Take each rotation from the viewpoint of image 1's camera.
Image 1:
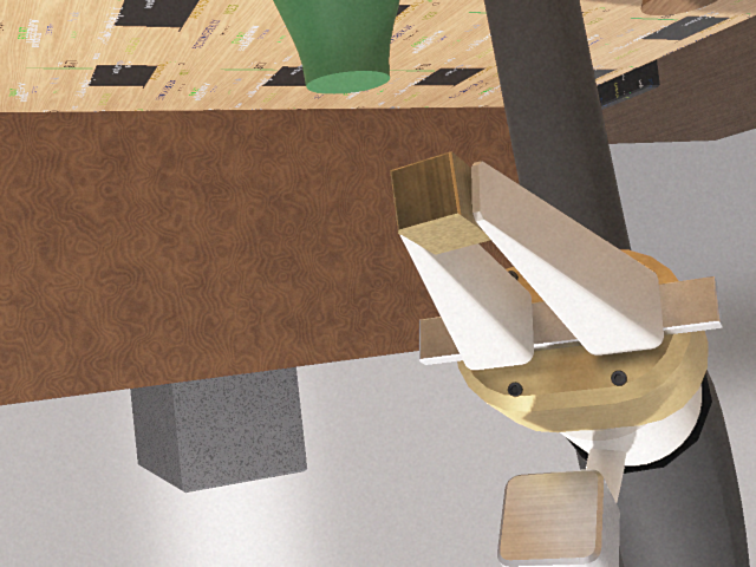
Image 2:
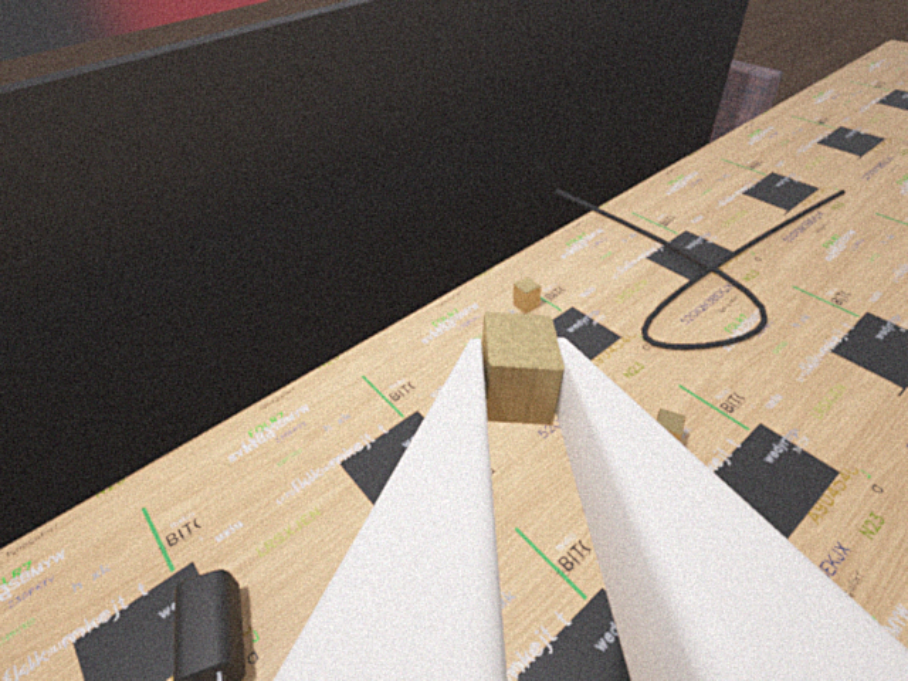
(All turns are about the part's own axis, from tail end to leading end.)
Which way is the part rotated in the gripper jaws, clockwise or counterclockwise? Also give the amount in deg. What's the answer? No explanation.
4.6 degrees counterclockwise

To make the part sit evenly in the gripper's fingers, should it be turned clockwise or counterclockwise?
Clockwise
